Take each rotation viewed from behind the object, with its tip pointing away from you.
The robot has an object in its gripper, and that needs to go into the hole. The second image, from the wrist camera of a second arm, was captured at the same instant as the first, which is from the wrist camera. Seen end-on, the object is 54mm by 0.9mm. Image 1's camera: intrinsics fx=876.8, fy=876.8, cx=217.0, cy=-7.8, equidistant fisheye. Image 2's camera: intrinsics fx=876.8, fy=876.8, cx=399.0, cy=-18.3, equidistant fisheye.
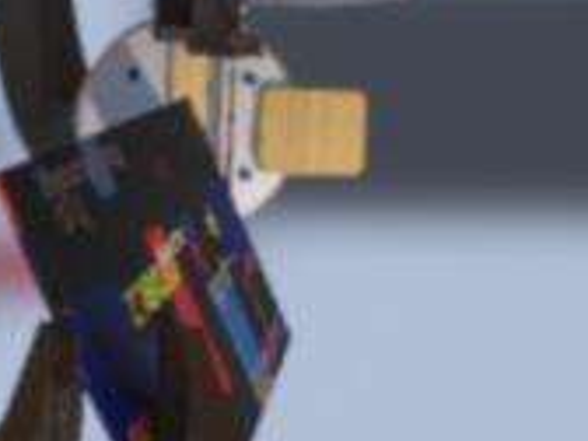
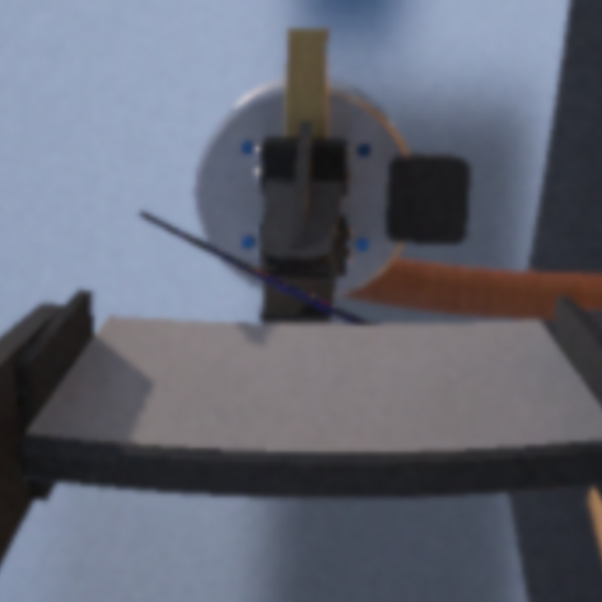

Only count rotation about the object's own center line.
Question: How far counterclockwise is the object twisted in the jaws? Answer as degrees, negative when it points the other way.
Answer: 26.0
